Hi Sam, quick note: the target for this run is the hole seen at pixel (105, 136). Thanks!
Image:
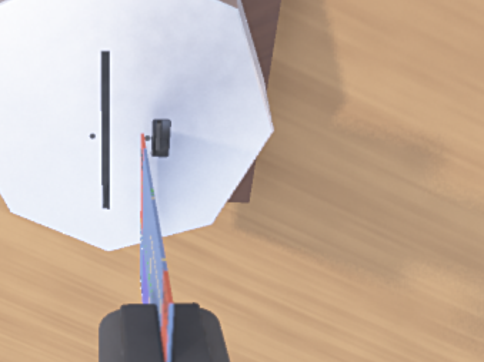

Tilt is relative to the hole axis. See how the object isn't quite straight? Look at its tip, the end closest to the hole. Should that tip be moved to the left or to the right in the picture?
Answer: Right
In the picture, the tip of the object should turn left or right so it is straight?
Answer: right
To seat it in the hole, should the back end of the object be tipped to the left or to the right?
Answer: left
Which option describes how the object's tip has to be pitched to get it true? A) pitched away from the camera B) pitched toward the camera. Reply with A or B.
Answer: B
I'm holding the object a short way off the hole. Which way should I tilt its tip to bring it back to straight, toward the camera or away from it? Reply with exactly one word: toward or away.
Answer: toward
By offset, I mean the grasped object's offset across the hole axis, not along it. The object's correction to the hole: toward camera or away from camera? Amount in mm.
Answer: Toward camera, 19.3 mm.
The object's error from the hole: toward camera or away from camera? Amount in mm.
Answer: Away from camera, 19.3 mm.
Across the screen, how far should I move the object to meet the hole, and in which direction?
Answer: 16.2 mm to the left
